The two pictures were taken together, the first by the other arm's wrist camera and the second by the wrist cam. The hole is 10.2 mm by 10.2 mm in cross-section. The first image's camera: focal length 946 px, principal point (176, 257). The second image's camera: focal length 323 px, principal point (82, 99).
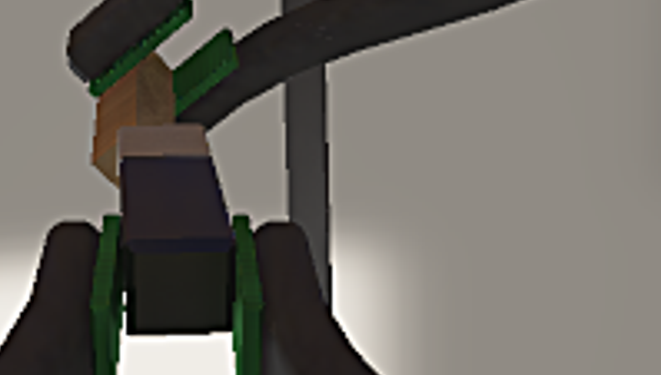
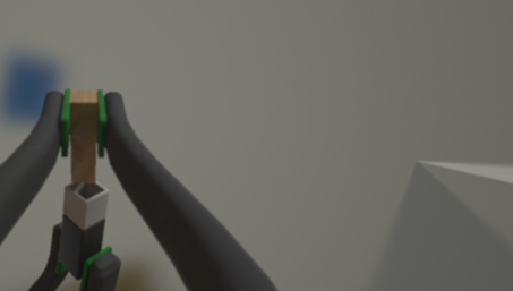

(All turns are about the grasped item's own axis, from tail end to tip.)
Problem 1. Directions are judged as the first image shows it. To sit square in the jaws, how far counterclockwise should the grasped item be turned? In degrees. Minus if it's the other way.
0
